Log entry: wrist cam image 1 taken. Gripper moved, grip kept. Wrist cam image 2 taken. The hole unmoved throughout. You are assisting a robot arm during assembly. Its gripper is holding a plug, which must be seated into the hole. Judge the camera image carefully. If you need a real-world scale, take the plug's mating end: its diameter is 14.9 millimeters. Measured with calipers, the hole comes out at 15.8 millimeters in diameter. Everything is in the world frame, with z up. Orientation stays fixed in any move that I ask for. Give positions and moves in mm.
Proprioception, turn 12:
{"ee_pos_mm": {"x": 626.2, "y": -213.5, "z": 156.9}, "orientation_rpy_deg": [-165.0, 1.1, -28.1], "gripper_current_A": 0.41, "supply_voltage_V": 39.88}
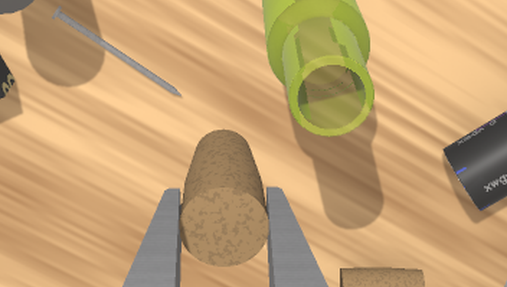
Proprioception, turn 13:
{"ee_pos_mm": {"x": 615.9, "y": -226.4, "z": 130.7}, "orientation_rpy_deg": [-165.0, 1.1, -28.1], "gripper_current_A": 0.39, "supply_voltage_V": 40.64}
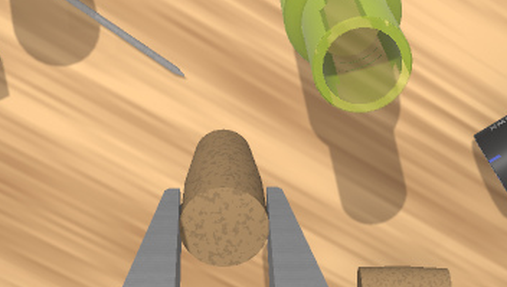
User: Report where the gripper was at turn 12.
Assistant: {"x": 626.2, "y": -213.5, "z": 156.9}

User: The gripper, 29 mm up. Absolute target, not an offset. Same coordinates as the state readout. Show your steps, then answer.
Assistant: Now at {"x": 615.9, "y": -226.4, "z": 130.7}
Move by {"x": 0.0, "y": 0.0, "z": 29.0}
x: 615.9 + 0.0 = 615.9
y: -226.4 + 0.0 = -226.4
z: 130.7 + 29.0 = 159.7
Final answer: {"x": 615.9, "y": -226.4, "z": 159.7}

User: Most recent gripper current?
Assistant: 0.39 A
